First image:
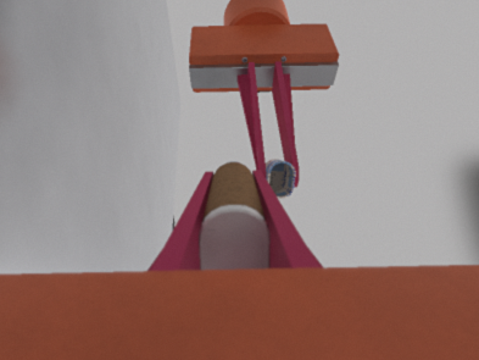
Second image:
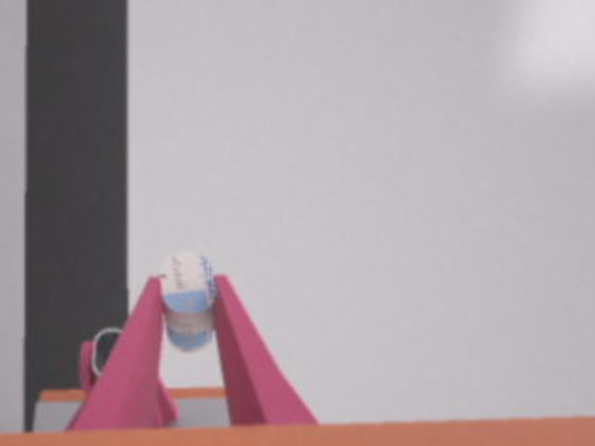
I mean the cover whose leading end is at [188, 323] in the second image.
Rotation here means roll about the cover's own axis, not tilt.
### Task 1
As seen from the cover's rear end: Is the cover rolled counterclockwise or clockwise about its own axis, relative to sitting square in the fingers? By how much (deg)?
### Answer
6.3 deg counterclockwise

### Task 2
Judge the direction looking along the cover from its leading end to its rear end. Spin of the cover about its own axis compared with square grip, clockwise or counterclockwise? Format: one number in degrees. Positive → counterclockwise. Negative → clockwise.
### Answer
-6.3

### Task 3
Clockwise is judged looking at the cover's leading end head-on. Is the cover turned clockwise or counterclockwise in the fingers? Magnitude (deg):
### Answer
6.3 deg clockwise

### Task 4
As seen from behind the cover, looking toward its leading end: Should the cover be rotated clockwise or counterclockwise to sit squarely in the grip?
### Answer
Clockwise
